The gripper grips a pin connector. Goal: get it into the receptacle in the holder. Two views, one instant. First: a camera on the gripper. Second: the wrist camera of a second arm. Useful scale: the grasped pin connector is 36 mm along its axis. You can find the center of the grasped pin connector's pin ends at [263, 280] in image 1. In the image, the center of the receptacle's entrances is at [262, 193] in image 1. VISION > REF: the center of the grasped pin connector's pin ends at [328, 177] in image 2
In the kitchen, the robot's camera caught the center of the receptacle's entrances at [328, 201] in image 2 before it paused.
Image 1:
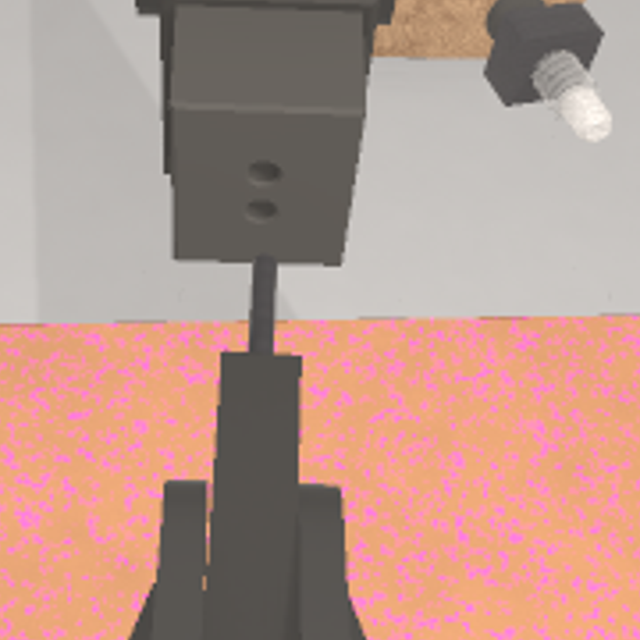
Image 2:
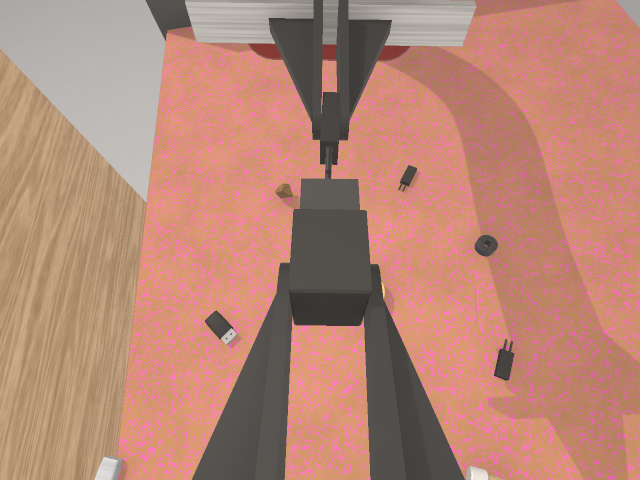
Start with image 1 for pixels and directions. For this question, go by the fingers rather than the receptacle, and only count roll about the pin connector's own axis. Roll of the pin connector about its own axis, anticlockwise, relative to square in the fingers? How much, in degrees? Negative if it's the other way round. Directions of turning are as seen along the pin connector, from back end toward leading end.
0

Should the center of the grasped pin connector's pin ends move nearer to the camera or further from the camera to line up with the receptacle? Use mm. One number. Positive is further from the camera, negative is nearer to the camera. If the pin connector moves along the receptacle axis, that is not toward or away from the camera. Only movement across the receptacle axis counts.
0

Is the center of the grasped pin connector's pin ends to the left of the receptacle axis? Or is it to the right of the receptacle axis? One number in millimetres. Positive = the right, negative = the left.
0

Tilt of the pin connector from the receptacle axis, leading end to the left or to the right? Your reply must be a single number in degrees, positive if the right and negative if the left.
2

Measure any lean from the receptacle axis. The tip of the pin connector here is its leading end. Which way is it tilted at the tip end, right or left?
right
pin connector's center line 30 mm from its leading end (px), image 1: [247, 620]
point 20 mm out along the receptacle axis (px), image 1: [260, 387]
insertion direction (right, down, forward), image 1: [0.02, -0.84, 0.54]
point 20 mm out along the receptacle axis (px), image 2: [328, 153]
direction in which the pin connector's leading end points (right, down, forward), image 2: [-0.04, 0.85, -0.53]
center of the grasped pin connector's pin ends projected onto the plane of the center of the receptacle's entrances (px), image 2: [328, 201]
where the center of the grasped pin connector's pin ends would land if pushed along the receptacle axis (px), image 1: [264, 193]
